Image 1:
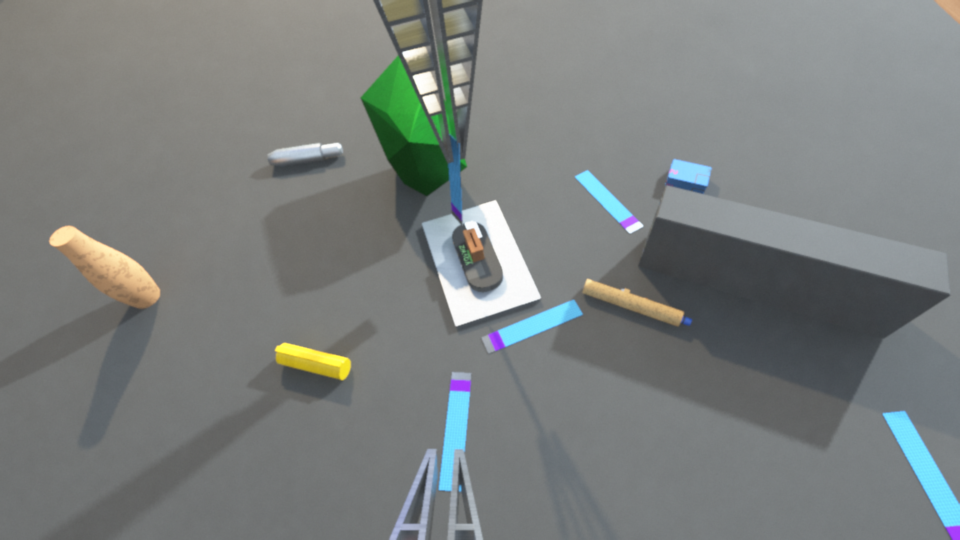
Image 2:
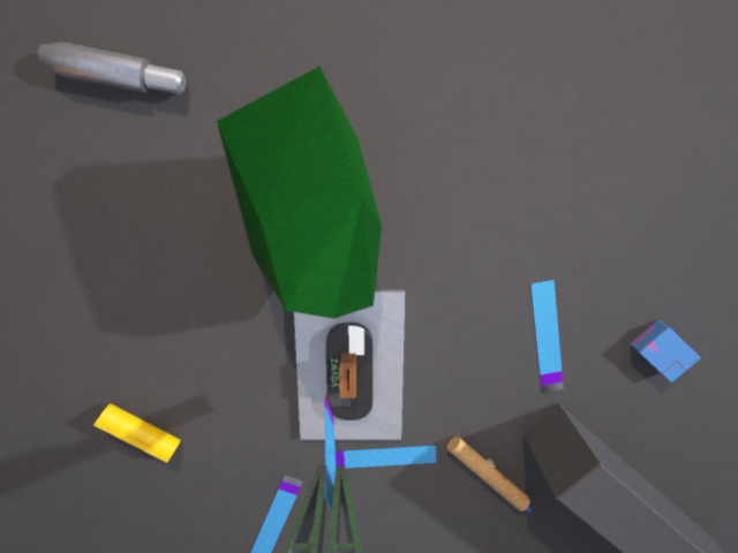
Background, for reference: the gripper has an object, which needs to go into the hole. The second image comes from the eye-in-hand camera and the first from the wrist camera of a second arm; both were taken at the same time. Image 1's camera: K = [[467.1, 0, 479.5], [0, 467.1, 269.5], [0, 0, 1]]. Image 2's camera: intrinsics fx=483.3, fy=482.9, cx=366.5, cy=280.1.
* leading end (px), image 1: (457, 220)
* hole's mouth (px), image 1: (473, 239)
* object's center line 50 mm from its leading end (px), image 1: (453, 148)
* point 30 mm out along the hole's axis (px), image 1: (467, 205)
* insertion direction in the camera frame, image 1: [0.08, 0.54, 0.84]
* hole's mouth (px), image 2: (347, 380)
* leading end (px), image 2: (329, 402)
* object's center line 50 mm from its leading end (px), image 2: (331, 494)
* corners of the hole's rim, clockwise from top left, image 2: (346, 369), (348, 369), (349, 391), (346, 391)
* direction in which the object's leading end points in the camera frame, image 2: [-0.08, -0.31, 0.95]
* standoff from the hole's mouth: 19.4 mm
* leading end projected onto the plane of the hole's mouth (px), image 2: (332, 378)
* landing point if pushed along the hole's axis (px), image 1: (461, 241)
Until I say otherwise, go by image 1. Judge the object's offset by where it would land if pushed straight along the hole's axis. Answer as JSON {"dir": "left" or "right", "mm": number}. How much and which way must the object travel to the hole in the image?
{"dir": "right", "mm": 6.7}
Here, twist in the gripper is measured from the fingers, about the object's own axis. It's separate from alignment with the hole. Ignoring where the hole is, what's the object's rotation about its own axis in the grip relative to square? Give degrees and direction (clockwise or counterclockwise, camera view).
17° counterclockwise
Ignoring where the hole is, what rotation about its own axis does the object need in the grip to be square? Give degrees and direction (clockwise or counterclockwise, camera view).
17° clockwise
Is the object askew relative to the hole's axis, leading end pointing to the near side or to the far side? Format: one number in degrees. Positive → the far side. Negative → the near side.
0
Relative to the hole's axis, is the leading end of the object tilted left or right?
left
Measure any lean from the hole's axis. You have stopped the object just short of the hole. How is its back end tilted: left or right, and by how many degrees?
Right, 5°
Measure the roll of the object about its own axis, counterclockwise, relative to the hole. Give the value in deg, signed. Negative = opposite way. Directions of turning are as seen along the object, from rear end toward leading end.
17
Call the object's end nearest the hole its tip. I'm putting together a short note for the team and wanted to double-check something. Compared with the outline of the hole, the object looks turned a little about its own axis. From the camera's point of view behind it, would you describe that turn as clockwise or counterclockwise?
Counterclockwise
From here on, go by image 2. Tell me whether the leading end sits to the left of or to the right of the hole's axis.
left
